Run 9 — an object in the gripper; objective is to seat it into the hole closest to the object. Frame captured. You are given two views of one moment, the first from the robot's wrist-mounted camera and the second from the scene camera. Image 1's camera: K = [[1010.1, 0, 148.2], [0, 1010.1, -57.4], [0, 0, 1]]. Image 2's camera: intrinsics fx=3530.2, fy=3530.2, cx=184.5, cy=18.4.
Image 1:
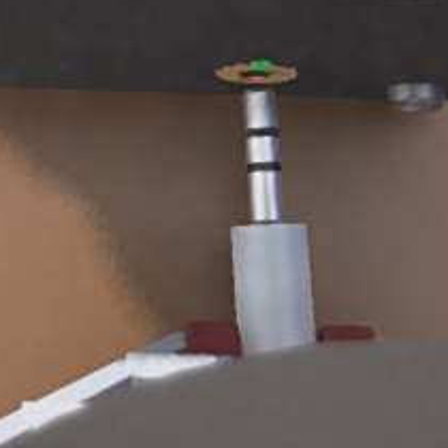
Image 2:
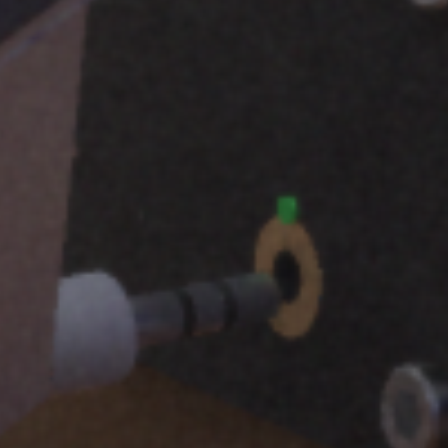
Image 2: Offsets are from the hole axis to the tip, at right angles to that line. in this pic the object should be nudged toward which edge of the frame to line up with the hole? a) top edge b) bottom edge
a
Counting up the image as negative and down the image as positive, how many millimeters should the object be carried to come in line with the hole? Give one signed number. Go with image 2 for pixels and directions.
-1.2 mm
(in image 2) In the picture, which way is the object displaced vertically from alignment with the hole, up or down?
Down
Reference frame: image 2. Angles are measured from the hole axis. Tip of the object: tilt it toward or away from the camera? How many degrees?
Toward, 3°
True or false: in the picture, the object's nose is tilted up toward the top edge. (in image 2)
True
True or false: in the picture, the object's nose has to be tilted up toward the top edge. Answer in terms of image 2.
False
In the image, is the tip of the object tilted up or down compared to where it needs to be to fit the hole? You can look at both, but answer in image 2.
up
